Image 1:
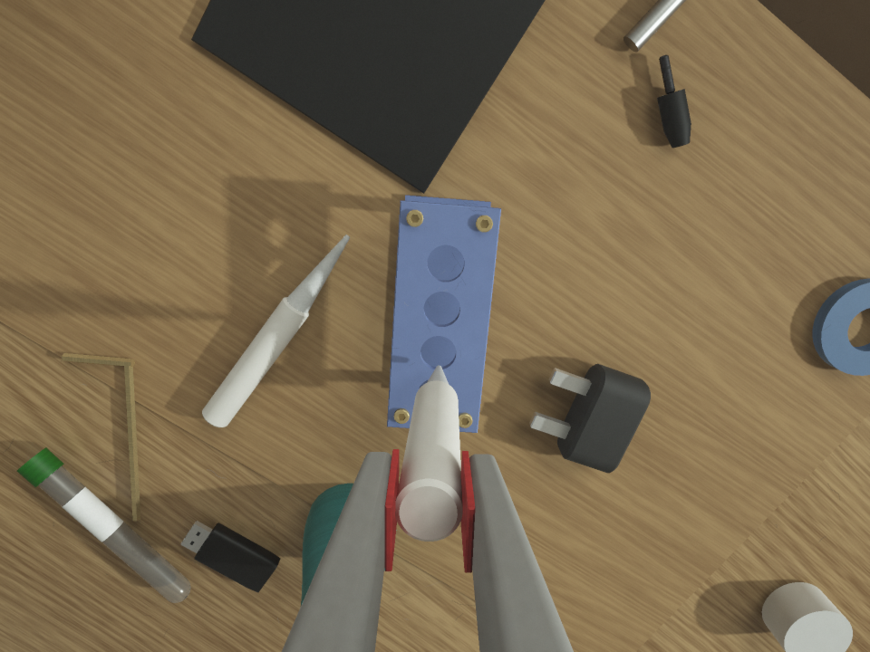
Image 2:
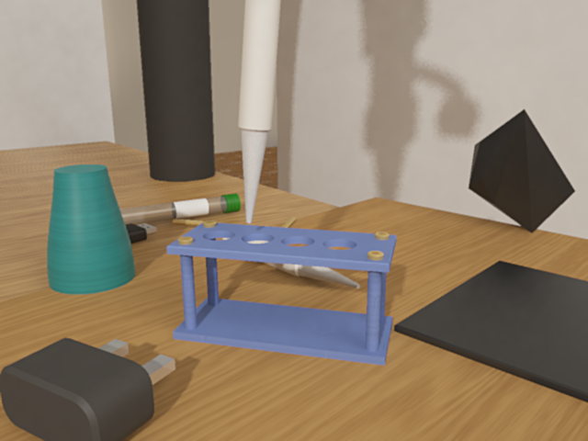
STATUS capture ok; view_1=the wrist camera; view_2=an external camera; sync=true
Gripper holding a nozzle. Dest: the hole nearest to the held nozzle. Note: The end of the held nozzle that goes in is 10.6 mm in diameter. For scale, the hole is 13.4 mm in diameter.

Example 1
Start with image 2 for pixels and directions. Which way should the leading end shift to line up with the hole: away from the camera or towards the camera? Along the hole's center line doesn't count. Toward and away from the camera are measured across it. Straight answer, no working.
Towards

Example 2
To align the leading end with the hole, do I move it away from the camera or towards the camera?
Towards

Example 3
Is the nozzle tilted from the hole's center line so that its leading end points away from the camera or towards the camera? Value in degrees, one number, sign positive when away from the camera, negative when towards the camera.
-0.4

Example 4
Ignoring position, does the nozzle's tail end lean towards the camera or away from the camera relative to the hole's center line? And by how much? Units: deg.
Away, 0.4°

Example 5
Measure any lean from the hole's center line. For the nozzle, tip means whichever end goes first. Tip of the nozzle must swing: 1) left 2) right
2

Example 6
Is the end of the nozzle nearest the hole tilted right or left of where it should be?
left

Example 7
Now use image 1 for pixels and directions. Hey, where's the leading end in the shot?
(438, 368)

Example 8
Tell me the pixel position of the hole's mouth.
(438, 353)

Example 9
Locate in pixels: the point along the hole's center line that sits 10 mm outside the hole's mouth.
(438, 362)

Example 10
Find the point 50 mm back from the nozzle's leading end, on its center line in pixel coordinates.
(435, 415)

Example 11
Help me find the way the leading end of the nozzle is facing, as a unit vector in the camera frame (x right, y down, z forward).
[0.03, -0.19, 0.98]

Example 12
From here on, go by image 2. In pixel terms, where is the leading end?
(248, 222)

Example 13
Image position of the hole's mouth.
(257, 238)

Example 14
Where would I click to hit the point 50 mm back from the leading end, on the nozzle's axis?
(256, 96)

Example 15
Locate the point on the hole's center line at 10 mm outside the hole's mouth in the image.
(257, 214)

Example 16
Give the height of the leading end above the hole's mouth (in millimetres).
7 mm

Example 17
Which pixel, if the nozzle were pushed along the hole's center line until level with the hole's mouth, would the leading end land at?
(249, 237)

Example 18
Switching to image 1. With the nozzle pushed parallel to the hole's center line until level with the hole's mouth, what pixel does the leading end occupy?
(438, 362)

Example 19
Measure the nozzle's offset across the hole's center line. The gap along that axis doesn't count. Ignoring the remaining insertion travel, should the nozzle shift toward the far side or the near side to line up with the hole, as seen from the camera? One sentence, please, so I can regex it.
It should shift toward the near side.

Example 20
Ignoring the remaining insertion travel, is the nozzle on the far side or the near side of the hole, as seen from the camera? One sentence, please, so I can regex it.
It is on the far side.
